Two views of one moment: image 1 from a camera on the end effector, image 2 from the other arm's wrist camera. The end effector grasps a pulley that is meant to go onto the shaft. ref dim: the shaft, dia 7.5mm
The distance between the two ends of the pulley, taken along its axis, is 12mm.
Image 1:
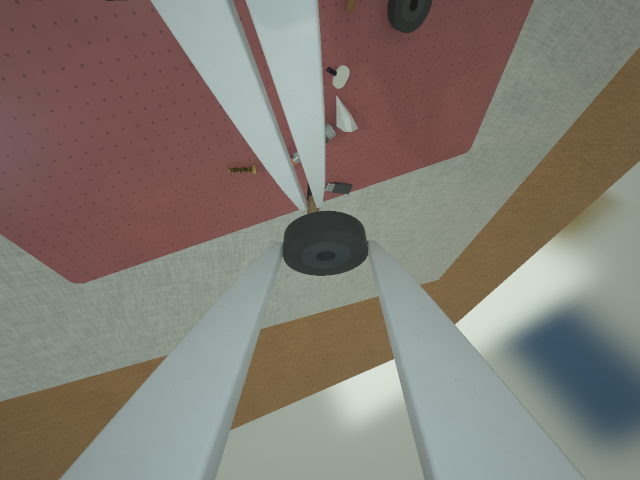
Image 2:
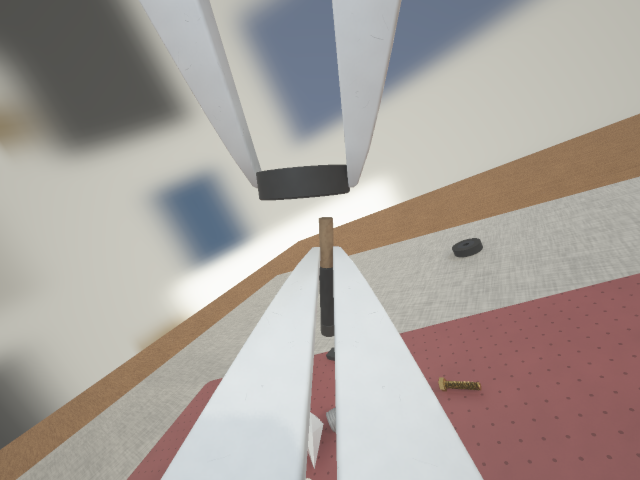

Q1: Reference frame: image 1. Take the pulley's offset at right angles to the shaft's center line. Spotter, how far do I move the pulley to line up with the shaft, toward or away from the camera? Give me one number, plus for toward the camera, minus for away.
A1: -9.9 mm
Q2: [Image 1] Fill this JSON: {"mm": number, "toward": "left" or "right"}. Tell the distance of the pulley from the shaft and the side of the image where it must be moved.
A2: {"mm": 6.8, "toward": "left"}
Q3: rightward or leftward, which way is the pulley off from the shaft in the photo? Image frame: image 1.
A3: rightward
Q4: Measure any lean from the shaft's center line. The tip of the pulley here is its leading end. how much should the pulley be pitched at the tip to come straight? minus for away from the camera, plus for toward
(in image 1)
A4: -3°
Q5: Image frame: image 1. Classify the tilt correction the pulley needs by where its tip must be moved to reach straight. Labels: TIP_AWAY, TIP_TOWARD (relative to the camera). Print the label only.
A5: TIP_AWAY
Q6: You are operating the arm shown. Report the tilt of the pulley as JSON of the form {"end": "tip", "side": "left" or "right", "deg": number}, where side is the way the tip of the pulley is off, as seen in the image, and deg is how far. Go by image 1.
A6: {"end": "tip", "side": "left", "deg": 4}
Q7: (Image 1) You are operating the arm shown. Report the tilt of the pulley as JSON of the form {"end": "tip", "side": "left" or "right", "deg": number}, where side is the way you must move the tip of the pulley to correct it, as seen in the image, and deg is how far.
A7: {"end": "tip", "side": "right", "deg": 4}
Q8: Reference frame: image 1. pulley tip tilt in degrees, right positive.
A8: -4
